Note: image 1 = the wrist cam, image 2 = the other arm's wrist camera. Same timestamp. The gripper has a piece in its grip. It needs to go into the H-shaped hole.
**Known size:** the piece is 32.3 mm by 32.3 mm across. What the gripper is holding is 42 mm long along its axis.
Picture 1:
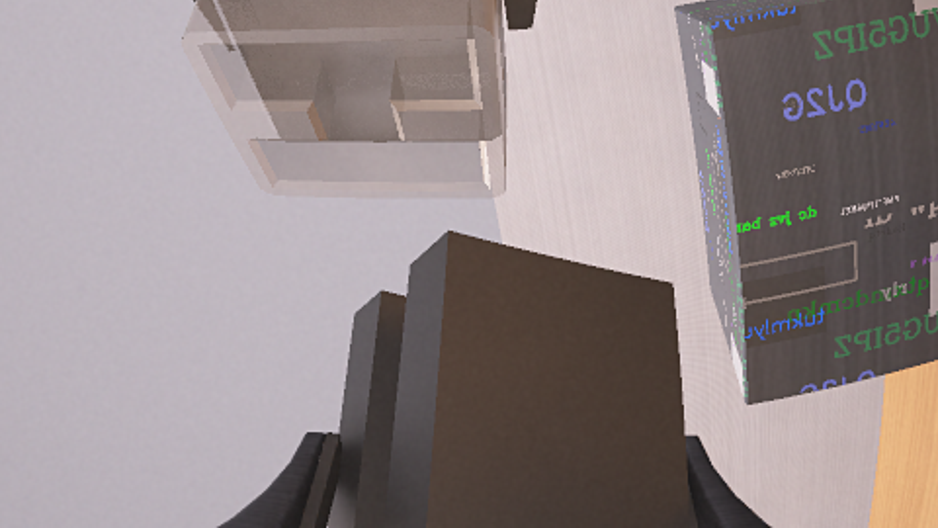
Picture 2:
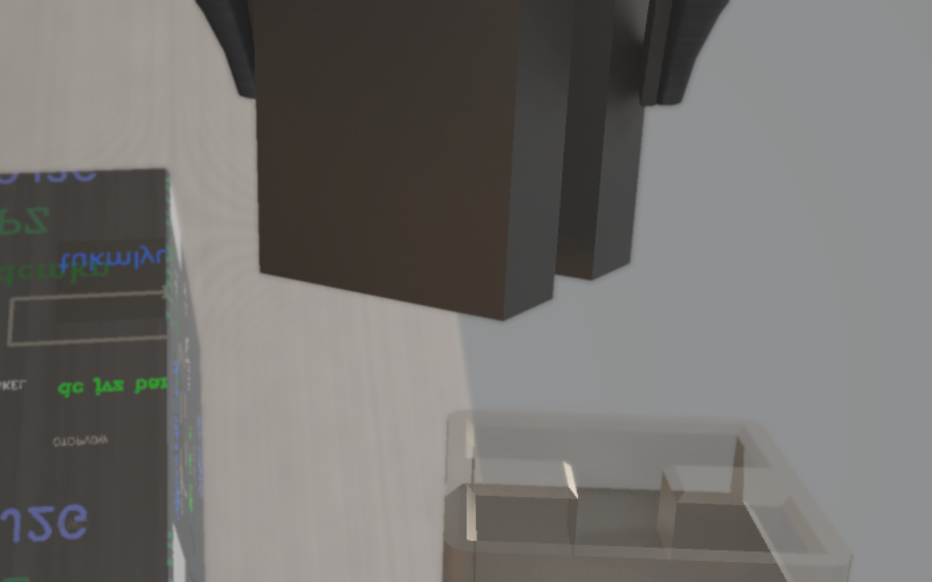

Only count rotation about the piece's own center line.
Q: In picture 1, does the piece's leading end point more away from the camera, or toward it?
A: Away
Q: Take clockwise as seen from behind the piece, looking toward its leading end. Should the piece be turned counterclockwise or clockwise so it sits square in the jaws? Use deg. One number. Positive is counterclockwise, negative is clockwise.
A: 28.7
